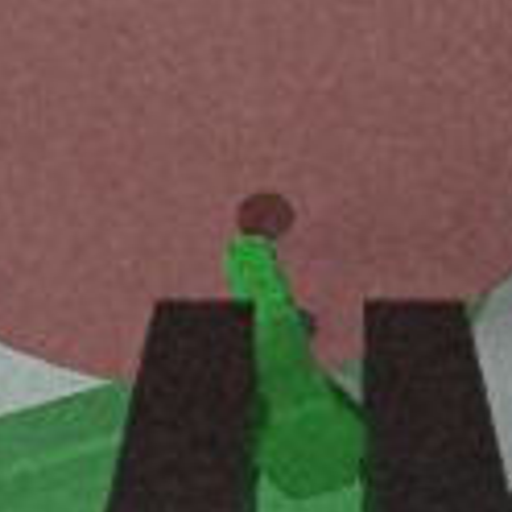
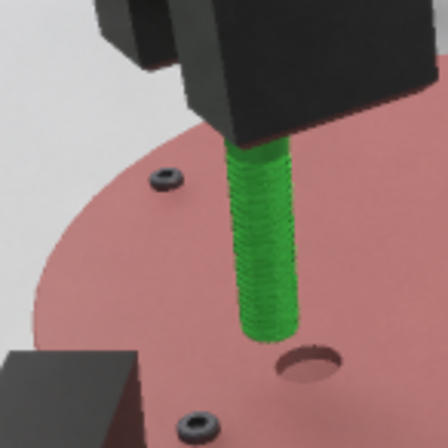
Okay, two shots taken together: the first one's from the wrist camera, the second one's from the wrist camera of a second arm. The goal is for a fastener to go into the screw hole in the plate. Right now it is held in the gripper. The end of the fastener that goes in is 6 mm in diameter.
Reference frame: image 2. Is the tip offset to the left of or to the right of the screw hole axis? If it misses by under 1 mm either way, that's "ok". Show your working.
Tip at (270, 325), screw hole at (308, 363)
Gap along the axis ≈ 4.9 mm
Pushed straight in, it lands at (276, 365)
Its miss has a component of 31.8 px left
Scale that way ≈ 9.97 px/mm
Offset = 31.8 / 9.97 = 3.2 mm
Answer: left
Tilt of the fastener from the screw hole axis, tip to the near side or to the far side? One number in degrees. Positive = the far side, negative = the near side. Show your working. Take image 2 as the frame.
If it were straight, the fastener would be seen about 58° from end-on
It's seen about 49° from end-on
Its rear end leans 58 - 49 = 9° to the near side, so its tip points to the far side
Answer: 9
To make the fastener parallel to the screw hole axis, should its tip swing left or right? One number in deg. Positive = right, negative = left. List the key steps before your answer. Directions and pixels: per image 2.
Tip at (270, 325)
20 mm back along its center line: (258, 160)
If it were straight, that would be at (240, 143)
The difference has a component of 15.4 px right
At about 11.05 px/mm, that's 15.4 / 11.05 = 1.4 mm
Its rear end leans asin(1.4 / 20) = 4° that way, so its tip points left
Answer: 4
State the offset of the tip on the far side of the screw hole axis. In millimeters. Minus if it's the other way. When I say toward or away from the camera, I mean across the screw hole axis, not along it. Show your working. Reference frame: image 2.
Image 2: tip at (270, 325), screw hole at (308, 363)
Image 1: tip at (249, 257), screw hole at (265, 218)
Let g be the gap along the axis, d the offset away from image 2's camera, and s the offset to the right in image 2
s ≈ -3.2 mm
In image 2 it looks 4.4 mm out along the axis: 0.83 g + 0.56 d + 0.01 s = 4.4
In image 1 it looks -1.5 mm across the axis (right is positive): -0.95 d + 0.3 s = -1.5
Solving: g = 5.0 mm, d = 0.6 mm
Answer: 0.6
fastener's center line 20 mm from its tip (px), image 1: (275, 336)
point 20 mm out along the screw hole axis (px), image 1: (259, 292)
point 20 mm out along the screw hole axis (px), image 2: (282, 189)
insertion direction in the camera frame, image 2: [0.07, 0.80, 0.60]
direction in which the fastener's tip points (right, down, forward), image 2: [-0.02, 0.70, 0.71]
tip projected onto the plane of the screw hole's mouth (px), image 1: (251, 240)
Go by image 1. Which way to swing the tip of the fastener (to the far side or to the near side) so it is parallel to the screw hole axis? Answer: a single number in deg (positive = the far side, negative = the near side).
-1
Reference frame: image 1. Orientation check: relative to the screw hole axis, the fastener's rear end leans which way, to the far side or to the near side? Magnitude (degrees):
1 deg to the near side
